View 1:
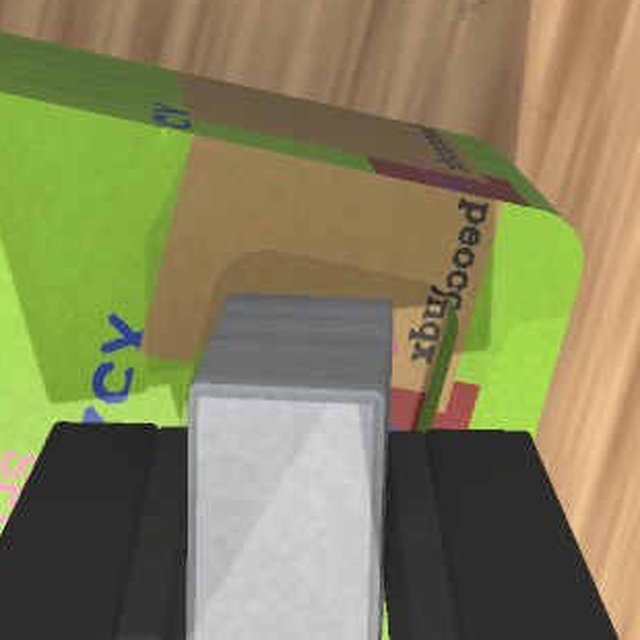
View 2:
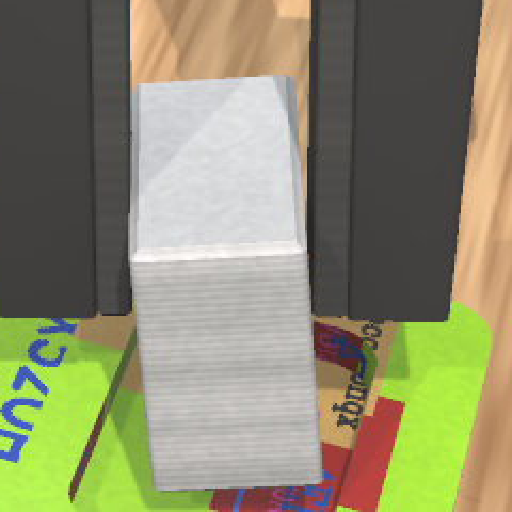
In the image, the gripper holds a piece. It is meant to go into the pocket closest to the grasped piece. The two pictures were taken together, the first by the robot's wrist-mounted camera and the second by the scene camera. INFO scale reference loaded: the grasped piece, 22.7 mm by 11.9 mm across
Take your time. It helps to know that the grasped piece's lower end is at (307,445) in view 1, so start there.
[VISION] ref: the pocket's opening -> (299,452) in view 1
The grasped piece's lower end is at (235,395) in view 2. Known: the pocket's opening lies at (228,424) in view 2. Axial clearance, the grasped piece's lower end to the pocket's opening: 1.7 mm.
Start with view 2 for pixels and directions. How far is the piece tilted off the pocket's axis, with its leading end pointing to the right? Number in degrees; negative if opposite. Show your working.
Leading end at (235,395)
20 mm back along its center line: (215,167)
If it were straight, that would be at (274,175)
The difference has a component of 59.5 px to the left
At about 14.41 px/mm, that's 59.5 / 14.41 = 4.1 mm
Its rear end leans asin(4.1 / 20) = 12° that way, so its leading end points to the right
=> 12
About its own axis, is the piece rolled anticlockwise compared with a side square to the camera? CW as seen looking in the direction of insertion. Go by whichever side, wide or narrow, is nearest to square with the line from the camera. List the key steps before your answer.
Across its leading end, its midline runs from (162,399) to (308,392)
Square to the camera, that would run from (162,400) to (308,390)
So it's rolled about 2° clockwise
=> no
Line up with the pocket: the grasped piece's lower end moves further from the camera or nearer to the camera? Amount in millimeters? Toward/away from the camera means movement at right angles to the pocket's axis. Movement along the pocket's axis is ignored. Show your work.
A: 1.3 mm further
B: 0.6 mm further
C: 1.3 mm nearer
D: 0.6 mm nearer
View 2: leading end at (235,395), pocket at (228,424)
View 1: leading end at (307,445), pocket at (299,452)
Let g be the gap along the axis, d the offset away from view 2's camera, and s the offset to the right in view 2
s ≈ 0.1 mm
In view 2 it looks 2.1 mm out along the axis: 0.77 g + 0.64 d = 2.1
In view 1 it looks -0.3 mm out along the axis: 0.42 g - 0.83 d + 0.38 s = -0.3
Solving: g = 1.7 mm, d = 1.3 mm
=> C
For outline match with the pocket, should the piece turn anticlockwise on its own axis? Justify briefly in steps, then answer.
Across its leading end, its midline runs from (162,399) to (308,392)
Matched to the pocket, that would run from (164,389) to (307,402)
So it's rolled about 13° anticlockwise
=> no
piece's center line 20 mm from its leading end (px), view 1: (283,563)
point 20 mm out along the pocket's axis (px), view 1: (339,582)
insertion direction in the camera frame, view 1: [-0.13, -0.21, 0.97]
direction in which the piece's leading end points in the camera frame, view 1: [0.07, -0.17, 0.98]
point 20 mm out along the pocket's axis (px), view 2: (266,205)
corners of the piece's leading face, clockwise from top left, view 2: (162,313), (302,306), (314,486), (162,492)
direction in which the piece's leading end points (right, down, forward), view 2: [0.13, 0.88, 0.46]
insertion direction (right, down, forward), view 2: [-0.06, 0.85, 0.52]
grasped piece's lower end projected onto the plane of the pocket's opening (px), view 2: (232,413)
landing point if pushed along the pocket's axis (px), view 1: (304,435)
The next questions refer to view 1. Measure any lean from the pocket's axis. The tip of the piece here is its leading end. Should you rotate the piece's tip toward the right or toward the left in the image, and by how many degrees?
Toward the left, 10°
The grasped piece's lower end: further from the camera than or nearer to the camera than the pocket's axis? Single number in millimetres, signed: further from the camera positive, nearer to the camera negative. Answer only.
-1.1
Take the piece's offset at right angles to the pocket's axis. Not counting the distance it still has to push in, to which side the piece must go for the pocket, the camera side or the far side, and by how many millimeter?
To the far side, 1.1 mm.
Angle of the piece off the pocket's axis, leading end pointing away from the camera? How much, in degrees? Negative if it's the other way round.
6
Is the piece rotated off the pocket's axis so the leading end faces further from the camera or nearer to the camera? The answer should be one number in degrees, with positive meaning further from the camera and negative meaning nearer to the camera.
6
